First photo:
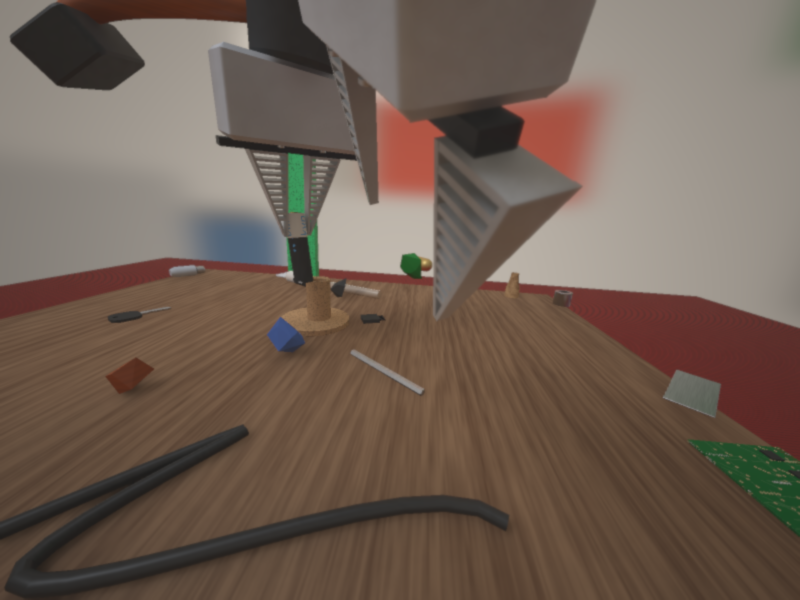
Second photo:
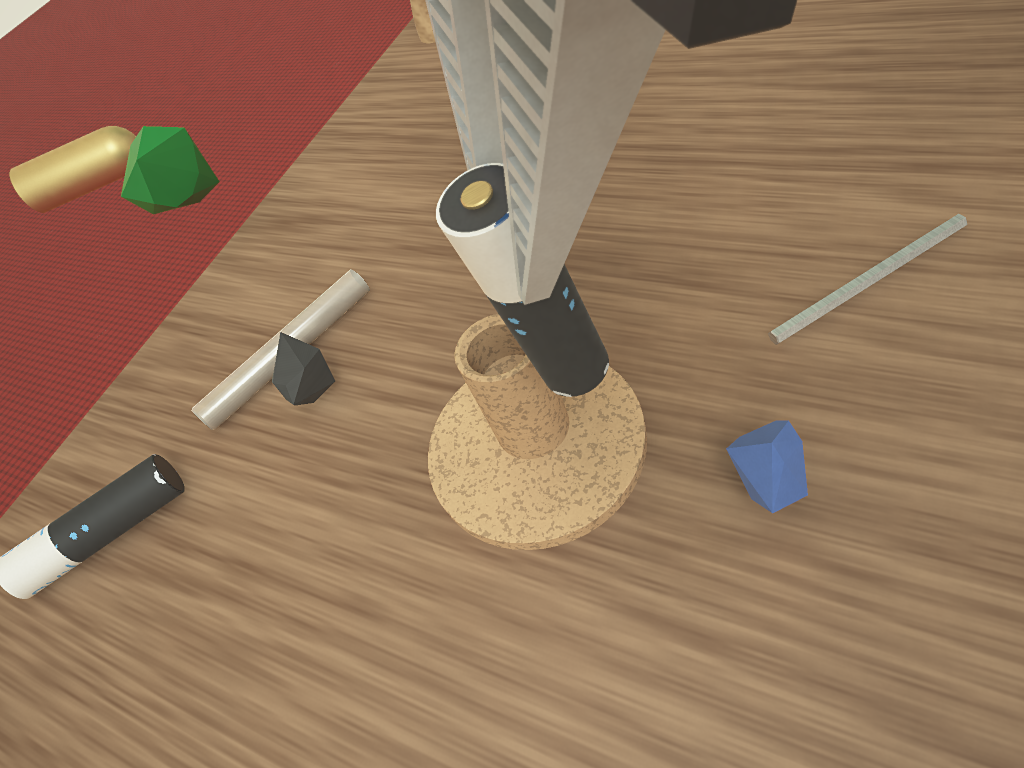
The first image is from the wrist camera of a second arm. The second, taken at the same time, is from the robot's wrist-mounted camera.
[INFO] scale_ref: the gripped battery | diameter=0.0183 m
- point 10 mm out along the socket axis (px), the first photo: (317, 269)
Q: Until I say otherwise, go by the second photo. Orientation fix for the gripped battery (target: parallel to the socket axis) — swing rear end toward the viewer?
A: no
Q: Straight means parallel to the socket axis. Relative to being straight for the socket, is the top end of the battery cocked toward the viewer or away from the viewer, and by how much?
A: Toward the viewer, 3.9°
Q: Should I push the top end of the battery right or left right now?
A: Right
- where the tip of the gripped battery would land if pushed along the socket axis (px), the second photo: (577, 372)
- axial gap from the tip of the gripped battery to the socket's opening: 0.0026 m
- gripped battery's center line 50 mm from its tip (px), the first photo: (296, 230)
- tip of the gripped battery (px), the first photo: (304, 282)
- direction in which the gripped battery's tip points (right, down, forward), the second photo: [0.36, 0.47, 0.80]
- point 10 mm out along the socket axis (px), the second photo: (485, 323)
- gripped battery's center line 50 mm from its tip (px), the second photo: (507, 247)
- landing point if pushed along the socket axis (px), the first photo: (304, 284)
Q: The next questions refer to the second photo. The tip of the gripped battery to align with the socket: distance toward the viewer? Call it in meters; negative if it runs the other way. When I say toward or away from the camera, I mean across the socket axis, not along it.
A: -0.0203
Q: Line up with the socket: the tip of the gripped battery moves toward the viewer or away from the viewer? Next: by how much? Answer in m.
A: away, 0.0203 m
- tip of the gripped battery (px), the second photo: (575, 366)
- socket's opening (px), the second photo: (495, 345)
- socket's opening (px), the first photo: (318, 278)
